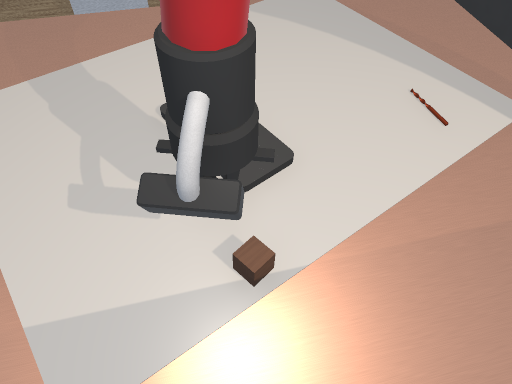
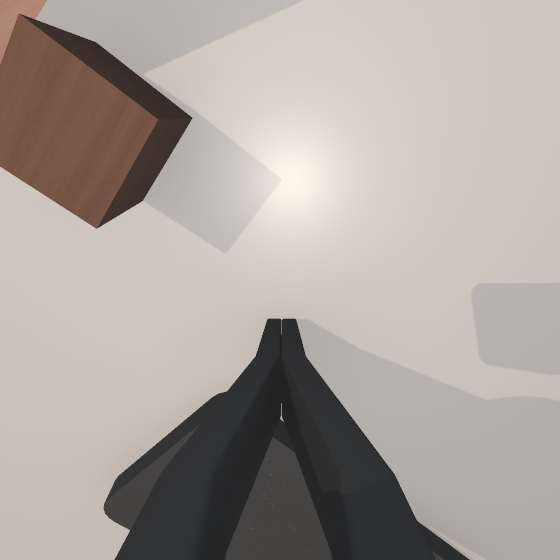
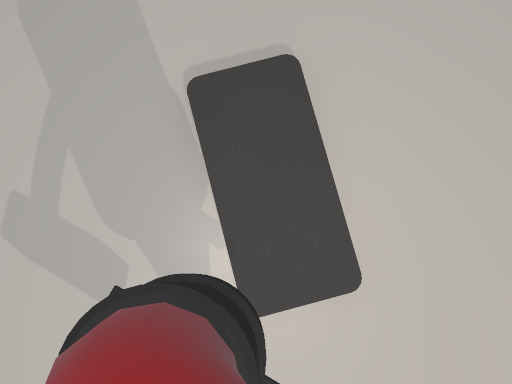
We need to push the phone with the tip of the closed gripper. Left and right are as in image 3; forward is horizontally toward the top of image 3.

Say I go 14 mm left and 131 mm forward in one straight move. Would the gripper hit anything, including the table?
Yes
